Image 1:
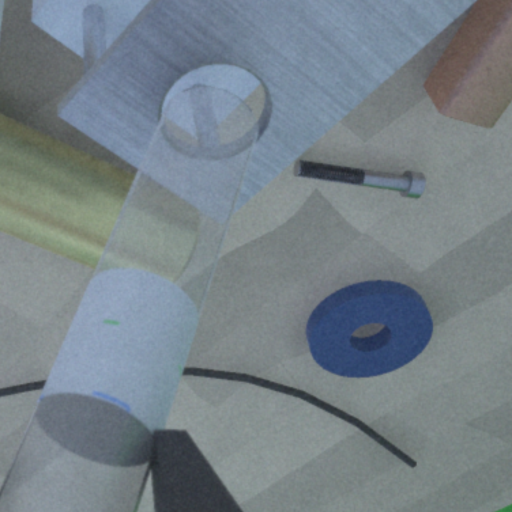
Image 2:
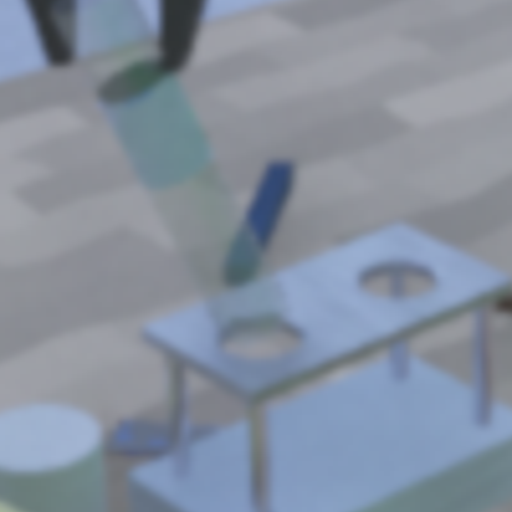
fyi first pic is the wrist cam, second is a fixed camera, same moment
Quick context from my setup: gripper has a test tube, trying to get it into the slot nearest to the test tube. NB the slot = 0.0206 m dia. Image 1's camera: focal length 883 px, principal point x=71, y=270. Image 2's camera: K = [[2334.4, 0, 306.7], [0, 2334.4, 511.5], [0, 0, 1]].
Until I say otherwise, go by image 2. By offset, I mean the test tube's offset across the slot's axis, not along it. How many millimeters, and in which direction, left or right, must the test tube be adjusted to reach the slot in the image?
1 mm, right
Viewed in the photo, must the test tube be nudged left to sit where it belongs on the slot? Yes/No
No
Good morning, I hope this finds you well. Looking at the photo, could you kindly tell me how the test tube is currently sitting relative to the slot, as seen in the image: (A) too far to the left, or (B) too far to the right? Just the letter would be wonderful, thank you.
A
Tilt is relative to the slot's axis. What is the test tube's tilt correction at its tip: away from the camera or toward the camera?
The tip needs 4° toward the camera.
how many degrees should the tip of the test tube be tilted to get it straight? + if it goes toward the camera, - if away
+4°
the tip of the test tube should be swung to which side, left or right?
left
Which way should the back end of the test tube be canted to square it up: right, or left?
It should be canted right.
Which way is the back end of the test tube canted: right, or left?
It's canted left.
